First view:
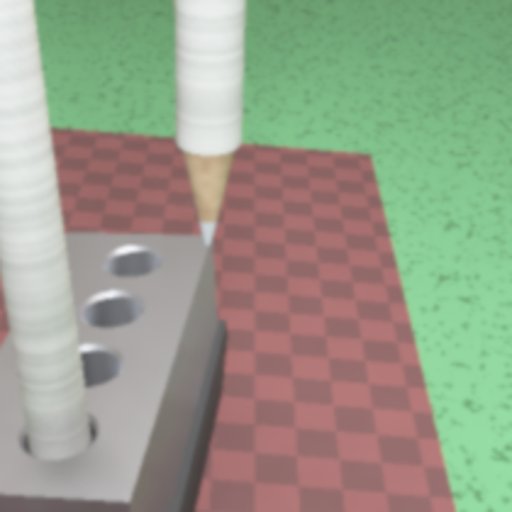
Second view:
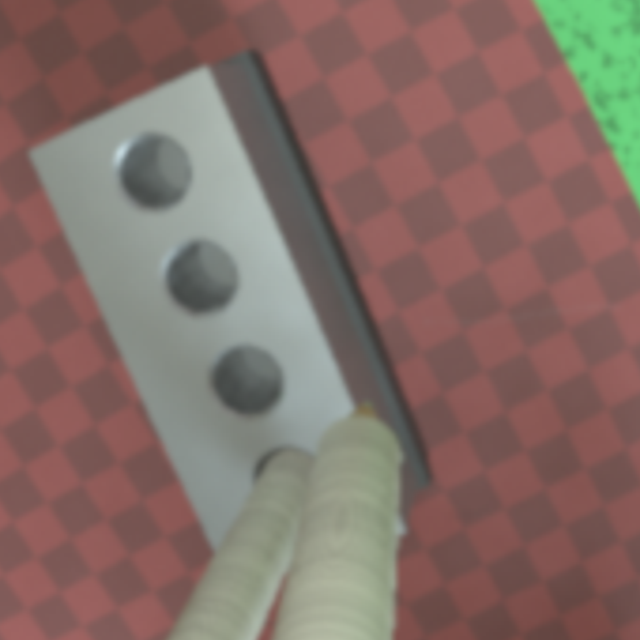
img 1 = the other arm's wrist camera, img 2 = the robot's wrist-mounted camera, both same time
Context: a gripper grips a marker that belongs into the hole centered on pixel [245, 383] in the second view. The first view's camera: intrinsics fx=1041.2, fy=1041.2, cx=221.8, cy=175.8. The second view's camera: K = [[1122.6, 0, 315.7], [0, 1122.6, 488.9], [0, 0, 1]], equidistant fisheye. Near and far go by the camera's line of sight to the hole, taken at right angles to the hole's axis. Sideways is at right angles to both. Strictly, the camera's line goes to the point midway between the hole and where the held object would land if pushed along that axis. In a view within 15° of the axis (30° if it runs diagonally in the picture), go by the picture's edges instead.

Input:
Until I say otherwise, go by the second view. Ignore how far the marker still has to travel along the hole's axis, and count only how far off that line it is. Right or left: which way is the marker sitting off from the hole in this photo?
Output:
right

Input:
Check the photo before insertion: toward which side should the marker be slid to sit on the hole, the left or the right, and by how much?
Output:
The left, 21.1 mm

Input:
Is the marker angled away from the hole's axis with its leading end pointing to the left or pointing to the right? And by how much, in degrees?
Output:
4.6 degrees left

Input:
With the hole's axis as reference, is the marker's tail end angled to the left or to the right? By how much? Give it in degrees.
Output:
4.6 degrees right

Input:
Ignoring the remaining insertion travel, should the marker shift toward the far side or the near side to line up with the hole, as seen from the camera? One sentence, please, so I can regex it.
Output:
It should shift toward the far side.

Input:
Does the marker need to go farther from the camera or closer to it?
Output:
Farther from the camera, by 21.7 mm.
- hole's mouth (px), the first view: (88, 365)
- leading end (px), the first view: (207, 243)
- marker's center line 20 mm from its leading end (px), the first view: (208, 156)
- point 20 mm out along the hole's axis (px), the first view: (78, 289)
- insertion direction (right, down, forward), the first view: [0.05, 0.90, 0.43]
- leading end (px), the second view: (365, 404)
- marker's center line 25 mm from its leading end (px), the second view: (357, 458)
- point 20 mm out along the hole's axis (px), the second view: (221, 414)
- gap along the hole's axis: 34.4 mm
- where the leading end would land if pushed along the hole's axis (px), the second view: (387, 350)
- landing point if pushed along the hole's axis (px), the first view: (216, 380)
